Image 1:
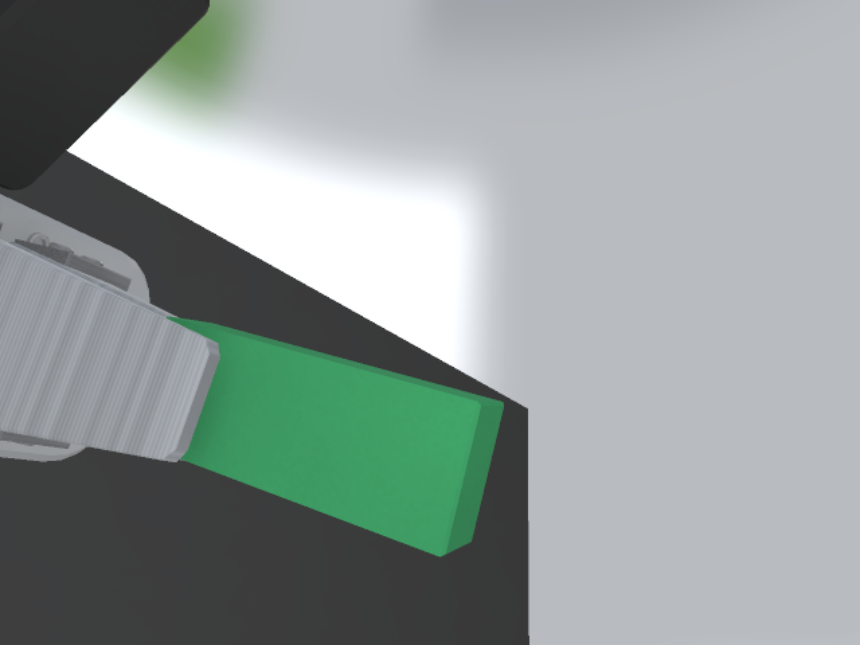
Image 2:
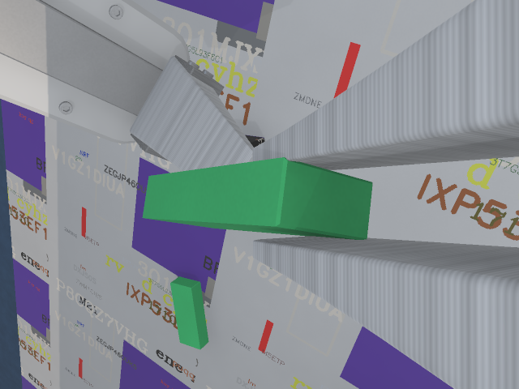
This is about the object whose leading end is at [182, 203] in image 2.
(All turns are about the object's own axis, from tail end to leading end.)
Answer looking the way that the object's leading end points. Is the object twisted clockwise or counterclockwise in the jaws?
Clockwise
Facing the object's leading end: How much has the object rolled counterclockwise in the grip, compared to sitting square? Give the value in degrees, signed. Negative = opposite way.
9
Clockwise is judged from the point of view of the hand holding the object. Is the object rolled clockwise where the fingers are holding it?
Yes
